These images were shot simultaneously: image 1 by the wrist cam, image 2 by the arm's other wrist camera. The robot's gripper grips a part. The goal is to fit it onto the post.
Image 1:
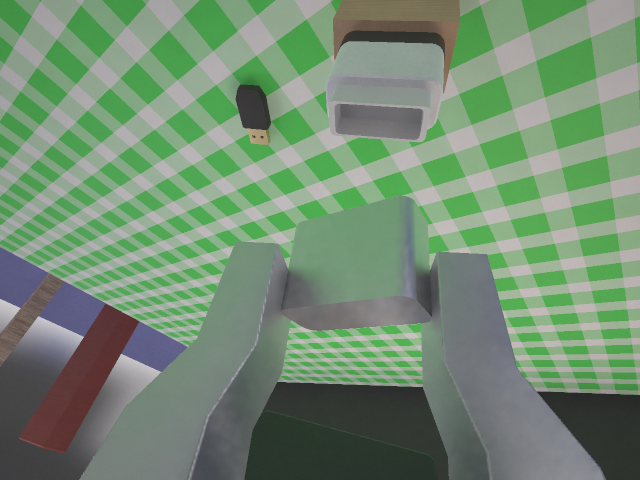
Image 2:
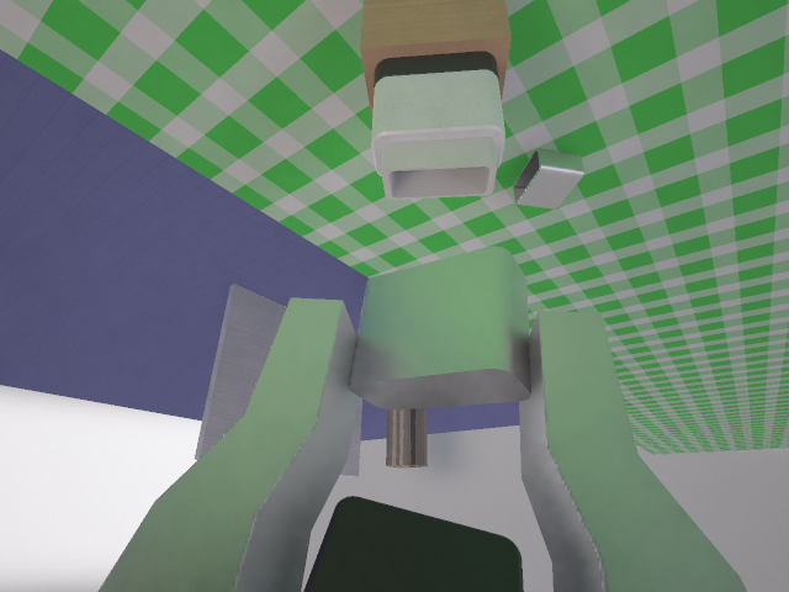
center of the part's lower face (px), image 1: (359, 225)
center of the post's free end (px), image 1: (377, 122)
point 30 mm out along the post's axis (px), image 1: (360, 201)
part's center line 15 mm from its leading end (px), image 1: (354, 283)
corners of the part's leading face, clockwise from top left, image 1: (291, 223), (409, 191), (431, 227), (321, 250)
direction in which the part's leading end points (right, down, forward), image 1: [0.12, -0.85, 0.52]
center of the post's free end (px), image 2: (438, 183)
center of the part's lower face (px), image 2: (443, 281)
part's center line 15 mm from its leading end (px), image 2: (437, 352)
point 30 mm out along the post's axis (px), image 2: (442, 294)
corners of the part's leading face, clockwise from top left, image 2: (360, 279), (504, 241), (531, 284), (397, 312)
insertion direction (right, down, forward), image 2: [0.02, -0.89, 0.45]
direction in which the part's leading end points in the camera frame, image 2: [0.12, -0.85, 0.52]
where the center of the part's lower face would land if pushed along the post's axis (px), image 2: (438, 161)
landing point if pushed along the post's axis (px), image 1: (375, 144)

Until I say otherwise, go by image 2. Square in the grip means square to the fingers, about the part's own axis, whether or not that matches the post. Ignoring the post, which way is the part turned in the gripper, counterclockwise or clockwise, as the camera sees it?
It's turned counterclockwise in the gripper.

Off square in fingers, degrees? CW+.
-26.2°

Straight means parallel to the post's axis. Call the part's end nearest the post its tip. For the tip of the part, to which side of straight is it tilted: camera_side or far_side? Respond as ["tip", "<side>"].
["tip", "far_side"]

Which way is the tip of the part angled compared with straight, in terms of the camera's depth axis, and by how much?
Away from the camera, 5.7°

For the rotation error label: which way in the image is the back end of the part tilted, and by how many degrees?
Left, 5.3°

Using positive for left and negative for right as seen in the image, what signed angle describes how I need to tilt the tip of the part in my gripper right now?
5.3°

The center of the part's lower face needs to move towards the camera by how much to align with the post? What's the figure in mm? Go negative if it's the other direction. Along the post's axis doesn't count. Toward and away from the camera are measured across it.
-7

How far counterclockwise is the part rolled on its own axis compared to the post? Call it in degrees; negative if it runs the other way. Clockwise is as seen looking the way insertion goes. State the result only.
27.1

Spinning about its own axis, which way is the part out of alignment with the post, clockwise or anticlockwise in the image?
It's out anticlockwise.

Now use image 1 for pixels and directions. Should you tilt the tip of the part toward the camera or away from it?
away

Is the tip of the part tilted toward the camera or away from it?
toward
